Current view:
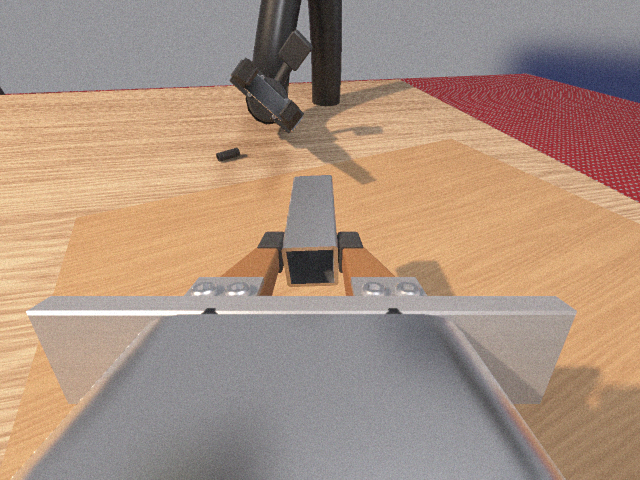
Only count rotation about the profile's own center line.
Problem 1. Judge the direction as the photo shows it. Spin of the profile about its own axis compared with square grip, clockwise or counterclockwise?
Counterclockwise
